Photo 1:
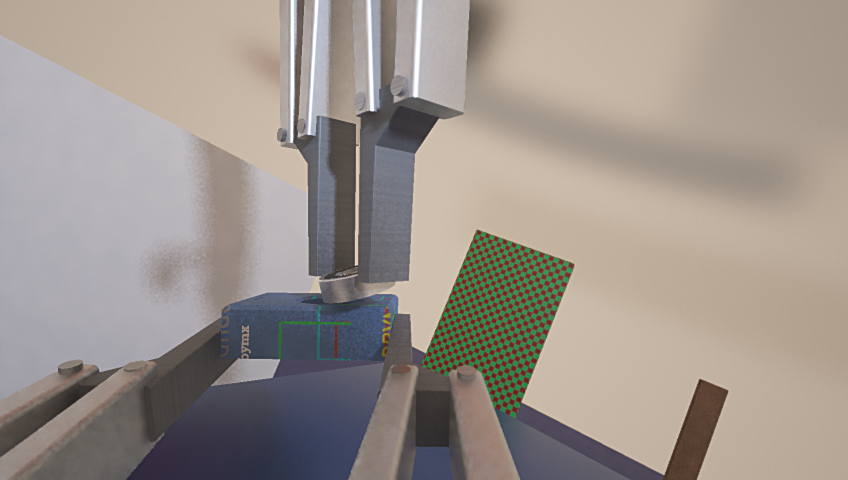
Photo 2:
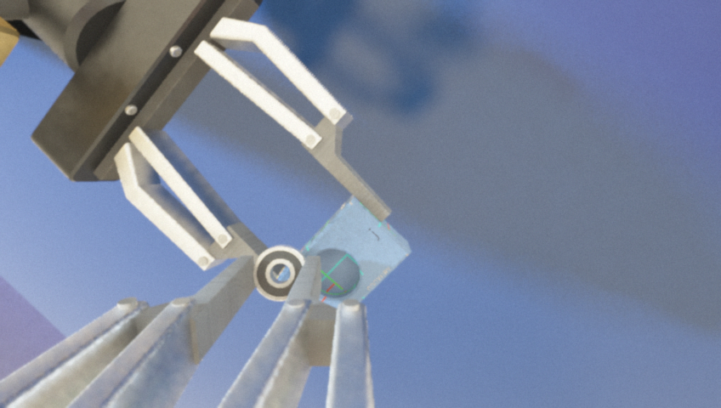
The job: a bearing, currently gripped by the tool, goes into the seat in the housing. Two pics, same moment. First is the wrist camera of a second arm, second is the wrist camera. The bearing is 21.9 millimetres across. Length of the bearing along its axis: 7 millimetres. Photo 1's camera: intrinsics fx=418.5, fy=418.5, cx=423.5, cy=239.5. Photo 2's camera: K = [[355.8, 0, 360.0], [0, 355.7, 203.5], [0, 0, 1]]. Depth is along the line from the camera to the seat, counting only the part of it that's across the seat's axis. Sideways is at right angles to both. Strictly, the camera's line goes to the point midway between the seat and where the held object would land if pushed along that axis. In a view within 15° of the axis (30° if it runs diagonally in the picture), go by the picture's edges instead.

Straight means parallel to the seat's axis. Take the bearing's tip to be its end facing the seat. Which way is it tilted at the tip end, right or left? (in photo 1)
right

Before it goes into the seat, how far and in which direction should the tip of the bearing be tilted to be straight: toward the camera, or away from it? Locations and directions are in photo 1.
4° toward the camera

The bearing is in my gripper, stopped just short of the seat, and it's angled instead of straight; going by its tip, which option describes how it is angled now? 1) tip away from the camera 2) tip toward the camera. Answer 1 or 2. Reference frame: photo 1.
1

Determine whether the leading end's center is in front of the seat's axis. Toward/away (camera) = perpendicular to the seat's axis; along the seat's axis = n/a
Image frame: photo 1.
yes
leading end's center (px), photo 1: [359, 291]
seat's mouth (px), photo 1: [333, 299]
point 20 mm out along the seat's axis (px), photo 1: [334, 240]
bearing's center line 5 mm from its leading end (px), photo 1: [356, 275]
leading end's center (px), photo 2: [282, 271]
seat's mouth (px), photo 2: [333, 275]
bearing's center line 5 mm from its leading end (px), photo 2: [280, 272]
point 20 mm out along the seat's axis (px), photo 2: [328, 296]
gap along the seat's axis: 4.8 mm
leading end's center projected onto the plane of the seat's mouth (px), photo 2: [285, 266]
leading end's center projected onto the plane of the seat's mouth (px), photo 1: [359, 307]

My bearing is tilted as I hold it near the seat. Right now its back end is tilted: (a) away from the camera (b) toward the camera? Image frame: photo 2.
b
